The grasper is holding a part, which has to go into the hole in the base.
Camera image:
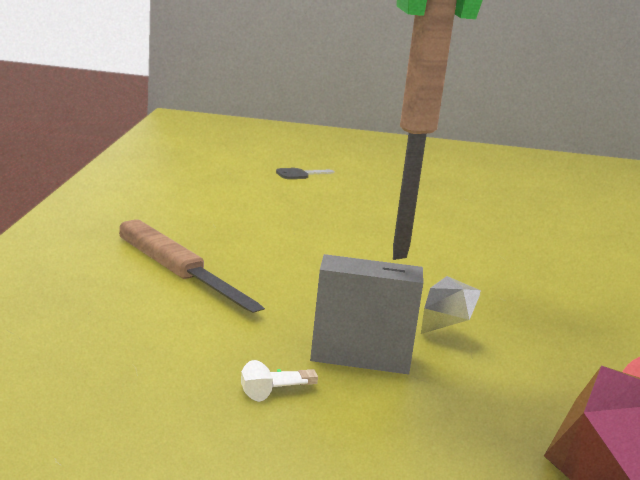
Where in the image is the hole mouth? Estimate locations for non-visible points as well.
[393, 269]
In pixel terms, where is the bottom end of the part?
[399, 258]
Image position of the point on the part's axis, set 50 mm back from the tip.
[412, 168]
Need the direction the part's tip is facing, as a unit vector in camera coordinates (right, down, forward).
[-0.10, 0.93, 0.36]
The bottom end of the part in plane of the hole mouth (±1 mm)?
No
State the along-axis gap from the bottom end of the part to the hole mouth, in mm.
5.9 mm
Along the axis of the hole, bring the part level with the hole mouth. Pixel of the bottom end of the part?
[398, 269]
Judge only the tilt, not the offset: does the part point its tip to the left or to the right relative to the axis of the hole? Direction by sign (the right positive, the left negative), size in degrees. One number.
0
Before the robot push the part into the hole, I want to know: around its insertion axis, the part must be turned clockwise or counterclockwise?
Clockwise
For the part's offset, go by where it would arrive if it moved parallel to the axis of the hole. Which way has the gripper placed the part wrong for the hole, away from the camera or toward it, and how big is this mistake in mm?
Away from the camera, 2.2 mm.
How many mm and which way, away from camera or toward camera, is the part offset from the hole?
2.2 mm away from the camera.
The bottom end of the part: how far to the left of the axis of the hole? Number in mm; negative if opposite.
-2.4
